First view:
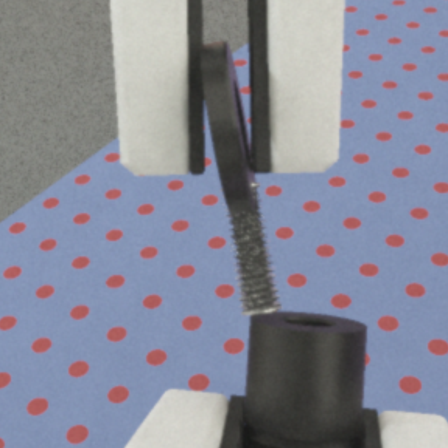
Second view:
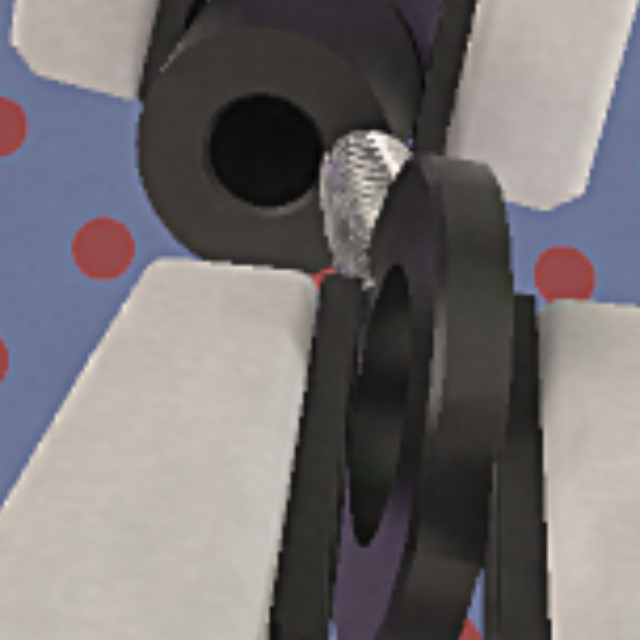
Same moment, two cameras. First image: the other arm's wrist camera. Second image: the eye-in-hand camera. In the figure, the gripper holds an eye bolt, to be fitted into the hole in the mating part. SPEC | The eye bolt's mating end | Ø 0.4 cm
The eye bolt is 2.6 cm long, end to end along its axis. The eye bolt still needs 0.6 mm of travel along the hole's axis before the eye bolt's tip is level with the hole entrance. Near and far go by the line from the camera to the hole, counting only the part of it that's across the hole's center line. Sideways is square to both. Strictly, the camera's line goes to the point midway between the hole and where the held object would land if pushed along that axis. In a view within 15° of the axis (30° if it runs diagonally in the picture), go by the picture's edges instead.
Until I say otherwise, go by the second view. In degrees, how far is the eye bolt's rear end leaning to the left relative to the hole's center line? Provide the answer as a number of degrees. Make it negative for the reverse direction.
-14
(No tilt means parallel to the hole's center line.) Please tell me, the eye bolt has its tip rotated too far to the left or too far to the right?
Too far to the left.
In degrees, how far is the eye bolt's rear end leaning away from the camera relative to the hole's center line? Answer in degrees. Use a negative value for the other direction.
0
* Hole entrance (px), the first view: [308, 321]
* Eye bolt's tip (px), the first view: [261, 311]
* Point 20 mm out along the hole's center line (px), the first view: [321, 105]
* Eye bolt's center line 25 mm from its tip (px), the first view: [216, 49]
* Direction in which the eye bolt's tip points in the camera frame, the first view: [0.16, 0.98, -0.14]
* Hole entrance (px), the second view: [264, 154]
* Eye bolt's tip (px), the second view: [367, 174]
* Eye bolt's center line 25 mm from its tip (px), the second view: [441, 546]
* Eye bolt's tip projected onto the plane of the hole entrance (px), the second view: [369, 168]
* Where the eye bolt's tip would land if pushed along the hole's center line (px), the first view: [261, 318]
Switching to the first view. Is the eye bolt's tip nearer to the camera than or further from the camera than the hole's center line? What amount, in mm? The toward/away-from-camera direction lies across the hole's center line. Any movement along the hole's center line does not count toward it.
Nearer, 0.5 mm
